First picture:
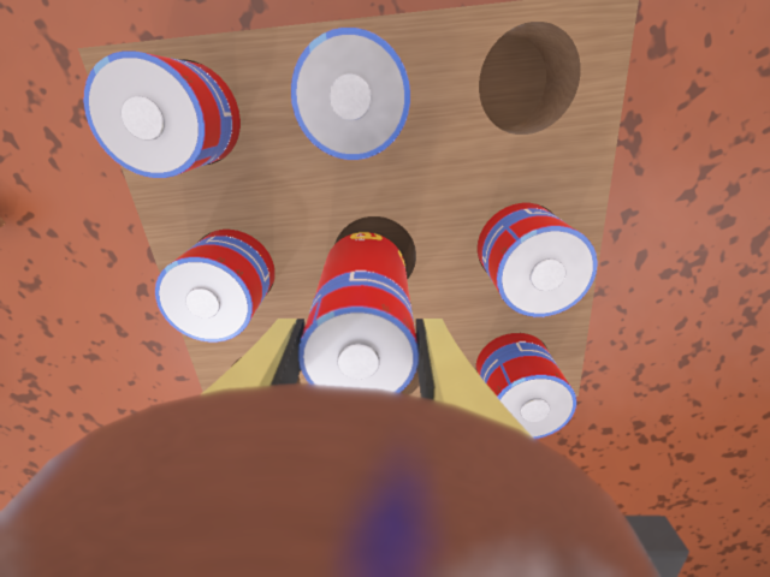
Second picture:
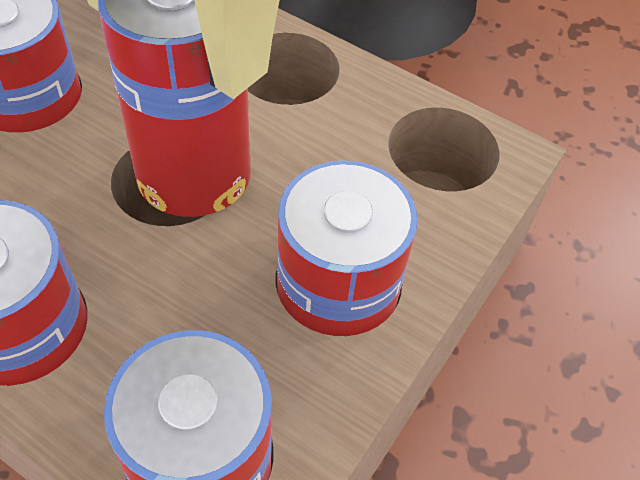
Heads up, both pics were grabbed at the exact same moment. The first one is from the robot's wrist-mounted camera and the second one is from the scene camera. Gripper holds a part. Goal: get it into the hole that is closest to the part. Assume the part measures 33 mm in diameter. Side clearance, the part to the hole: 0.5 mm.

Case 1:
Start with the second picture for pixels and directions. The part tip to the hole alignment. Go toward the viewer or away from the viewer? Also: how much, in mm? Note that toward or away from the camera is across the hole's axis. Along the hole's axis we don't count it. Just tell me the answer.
toward, 0.4 mm
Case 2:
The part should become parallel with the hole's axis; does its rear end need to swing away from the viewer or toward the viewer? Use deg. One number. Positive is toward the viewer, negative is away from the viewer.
1
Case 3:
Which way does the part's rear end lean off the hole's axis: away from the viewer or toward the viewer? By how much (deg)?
away, 1°
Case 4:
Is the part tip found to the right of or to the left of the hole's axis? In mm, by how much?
right, 6.9 mm
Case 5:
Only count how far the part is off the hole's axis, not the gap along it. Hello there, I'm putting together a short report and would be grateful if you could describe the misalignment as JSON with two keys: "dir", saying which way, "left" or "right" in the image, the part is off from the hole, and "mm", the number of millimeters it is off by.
{"dir": "right", "mm": 6.9}
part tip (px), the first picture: (365,270)
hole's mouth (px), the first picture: (374,257)
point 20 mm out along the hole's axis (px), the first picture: (373,276)
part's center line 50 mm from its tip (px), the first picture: (360,337)
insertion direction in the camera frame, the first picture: [0.00, -0.43, 0.90]
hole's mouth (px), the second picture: (170,178)
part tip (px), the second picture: (193,172)
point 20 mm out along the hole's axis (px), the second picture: (162,131)
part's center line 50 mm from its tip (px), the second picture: (176,34)
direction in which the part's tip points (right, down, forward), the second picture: [-0.04, 0.59, 0.81]
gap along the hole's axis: 0.8 mm
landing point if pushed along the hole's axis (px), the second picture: (194,174)
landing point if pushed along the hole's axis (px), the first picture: (365,269)
